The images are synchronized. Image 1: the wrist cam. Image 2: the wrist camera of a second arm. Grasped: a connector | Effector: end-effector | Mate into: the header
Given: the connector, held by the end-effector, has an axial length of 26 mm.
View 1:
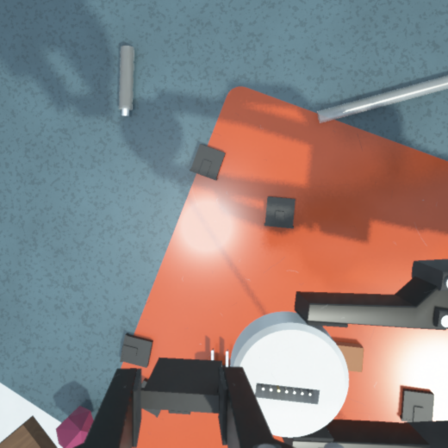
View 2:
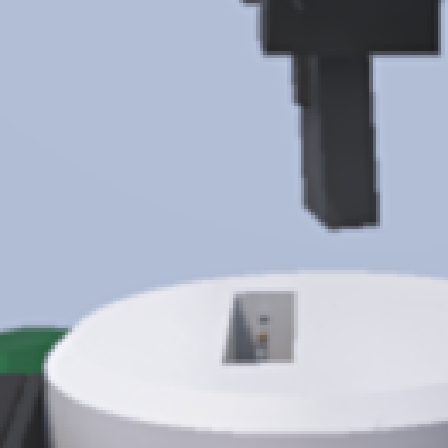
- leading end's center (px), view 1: (190, 365)
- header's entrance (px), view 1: (287, 393)
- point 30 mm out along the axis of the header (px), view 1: (302, 439)
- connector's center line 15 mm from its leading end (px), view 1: (184, 385)
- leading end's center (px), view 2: (339, 217)
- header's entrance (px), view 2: (262, 324)
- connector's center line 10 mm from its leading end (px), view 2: (335, 120)
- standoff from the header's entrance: 2 mm
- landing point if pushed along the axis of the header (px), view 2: (339, 232)
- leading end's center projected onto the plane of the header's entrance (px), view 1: (190, 363)
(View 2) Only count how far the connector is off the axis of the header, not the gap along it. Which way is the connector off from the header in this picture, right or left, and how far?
Right, 7 mm
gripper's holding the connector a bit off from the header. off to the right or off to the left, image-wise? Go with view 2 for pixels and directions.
to the right
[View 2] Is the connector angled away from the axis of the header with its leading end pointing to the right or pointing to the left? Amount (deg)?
2 deg right
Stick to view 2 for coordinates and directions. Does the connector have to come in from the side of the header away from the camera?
Yes
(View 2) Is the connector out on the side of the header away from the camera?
Yes
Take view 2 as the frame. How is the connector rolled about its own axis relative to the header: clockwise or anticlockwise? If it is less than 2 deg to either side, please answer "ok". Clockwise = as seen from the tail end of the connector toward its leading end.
anticlockwise
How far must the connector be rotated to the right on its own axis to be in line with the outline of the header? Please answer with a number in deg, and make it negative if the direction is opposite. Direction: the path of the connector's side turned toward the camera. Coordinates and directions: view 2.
-6
